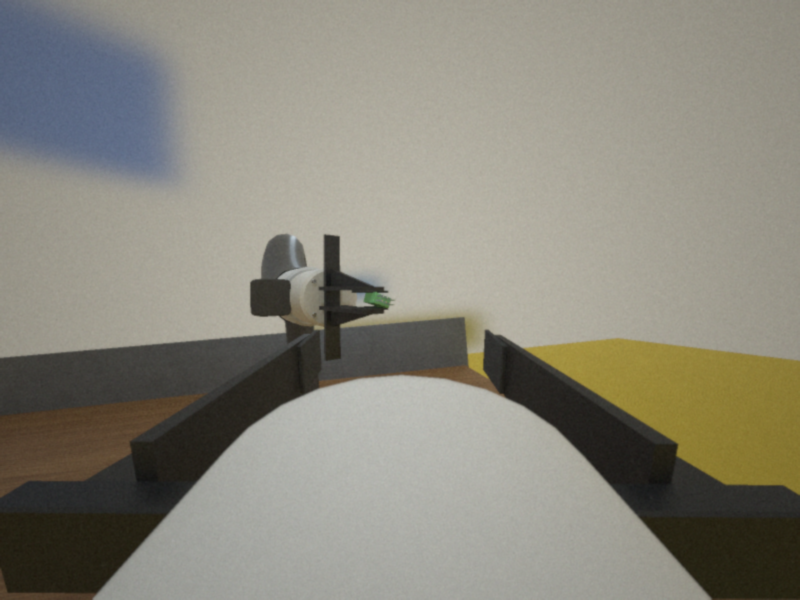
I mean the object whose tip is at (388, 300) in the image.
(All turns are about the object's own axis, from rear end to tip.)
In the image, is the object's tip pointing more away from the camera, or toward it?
Toward

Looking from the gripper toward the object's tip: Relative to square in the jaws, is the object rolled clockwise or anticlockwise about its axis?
Anticlockwise

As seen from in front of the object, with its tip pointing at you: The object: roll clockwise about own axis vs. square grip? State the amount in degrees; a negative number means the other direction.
18.0

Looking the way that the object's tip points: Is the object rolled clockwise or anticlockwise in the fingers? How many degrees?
Anticlockwise, 18.0°

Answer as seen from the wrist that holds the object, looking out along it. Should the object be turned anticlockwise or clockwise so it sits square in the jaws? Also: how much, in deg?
Clockwise, 18.0°
